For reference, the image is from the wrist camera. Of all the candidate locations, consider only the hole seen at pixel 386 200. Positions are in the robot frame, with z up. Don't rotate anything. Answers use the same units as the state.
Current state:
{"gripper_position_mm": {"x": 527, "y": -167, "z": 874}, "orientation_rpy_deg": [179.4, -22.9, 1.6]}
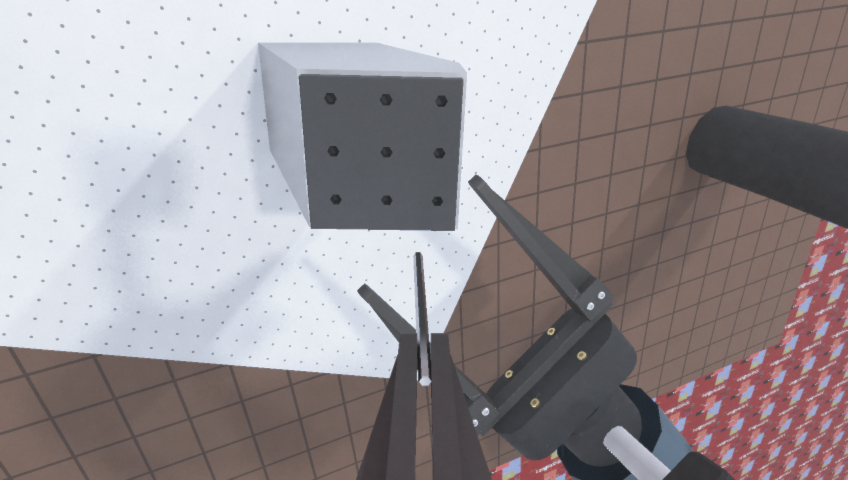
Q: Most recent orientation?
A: [179.4, -22.9, 1.6]
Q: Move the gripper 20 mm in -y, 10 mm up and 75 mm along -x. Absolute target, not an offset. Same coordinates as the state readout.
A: {"x": 452, "y": -187, "z": 884}
